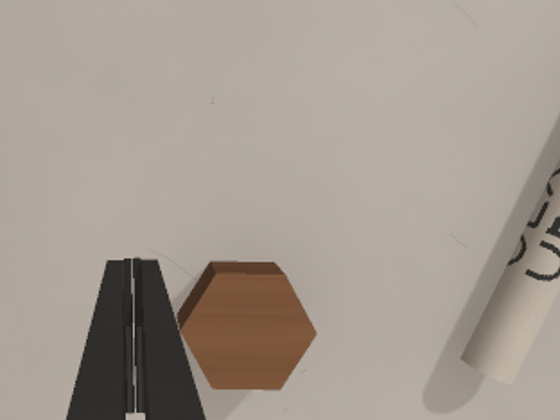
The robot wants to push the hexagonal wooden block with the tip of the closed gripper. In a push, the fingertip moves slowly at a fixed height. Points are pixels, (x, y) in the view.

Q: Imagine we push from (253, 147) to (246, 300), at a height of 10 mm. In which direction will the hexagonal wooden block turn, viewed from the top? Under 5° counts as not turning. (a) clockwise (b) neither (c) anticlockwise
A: b
